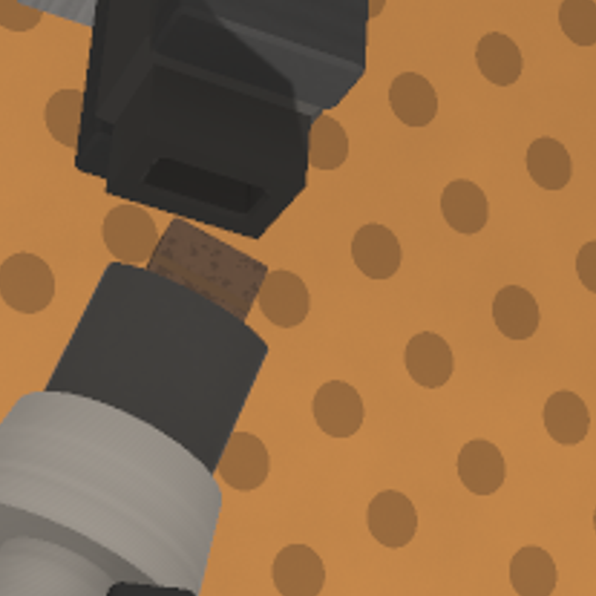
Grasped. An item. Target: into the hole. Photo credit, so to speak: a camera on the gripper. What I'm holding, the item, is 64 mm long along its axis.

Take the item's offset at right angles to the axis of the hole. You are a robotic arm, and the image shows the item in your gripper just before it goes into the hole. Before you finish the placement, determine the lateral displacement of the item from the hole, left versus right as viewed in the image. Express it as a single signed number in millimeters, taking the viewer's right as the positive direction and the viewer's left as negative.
+1.5 mm
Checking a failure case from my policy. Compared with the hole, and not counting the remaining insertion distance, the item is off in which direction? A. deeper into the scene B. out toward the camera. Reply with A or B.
B
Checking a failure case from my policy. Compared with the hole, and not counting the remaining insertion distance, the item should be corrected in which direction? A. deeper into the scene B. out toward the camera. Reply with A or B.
A
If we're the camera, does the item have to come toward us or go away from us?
away from us
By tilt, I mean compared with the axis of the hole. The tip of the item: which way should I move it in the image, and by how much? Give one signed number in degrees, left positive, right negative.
16°
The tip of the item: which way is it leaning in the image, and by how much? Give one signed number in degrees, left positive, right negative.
-16°
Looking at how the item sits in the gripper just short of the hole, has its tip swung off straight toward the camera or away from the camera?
Its tip has swung 6° away from the camera.
